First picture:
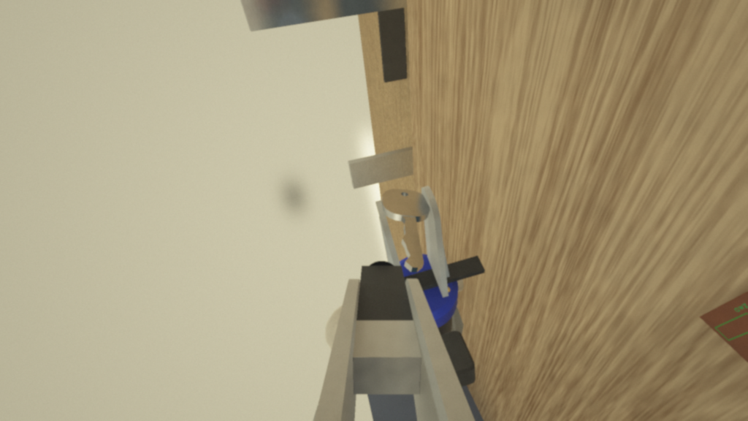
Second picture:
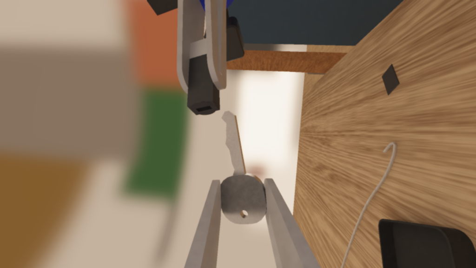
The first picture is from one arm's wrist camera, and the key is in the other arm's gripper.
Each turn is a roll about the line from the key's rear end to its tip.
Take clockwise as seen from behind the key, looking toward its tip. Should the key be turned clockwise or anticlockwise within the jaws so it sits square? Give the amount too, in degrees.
21.1° clockwise
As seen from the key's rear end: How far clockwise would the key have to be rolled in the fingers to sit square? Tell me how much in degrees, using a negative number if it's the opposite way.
21.1
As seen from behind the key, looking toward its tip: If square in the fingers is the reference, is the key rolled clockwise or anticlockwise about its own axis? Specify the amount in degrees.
21.1° anticlockwise
